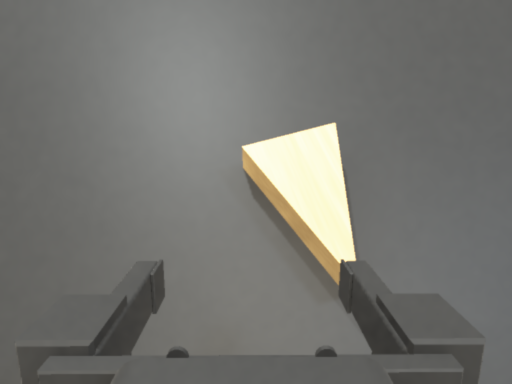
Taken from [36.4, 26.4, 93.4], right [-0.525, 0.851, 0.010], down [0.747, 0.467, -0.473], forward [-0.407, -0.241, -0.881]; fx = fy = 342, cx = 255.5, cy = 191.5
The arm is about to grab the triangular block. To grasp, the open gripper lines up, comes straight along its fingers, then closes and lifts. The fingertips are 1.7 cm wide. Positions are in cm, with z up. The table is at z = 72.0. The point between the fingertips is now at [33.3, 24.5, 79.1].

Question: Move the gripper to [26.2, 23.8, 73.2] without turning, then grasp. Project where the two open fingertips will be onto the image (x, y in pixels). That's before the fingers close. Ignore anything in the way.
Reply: [244, 202] and [355, 202]

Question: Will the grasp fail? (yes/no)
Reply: no

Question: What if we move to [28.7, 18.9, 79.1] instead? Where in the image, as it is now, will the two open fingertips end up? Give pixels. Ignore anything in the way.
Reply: [136, 142] and [279, 142]
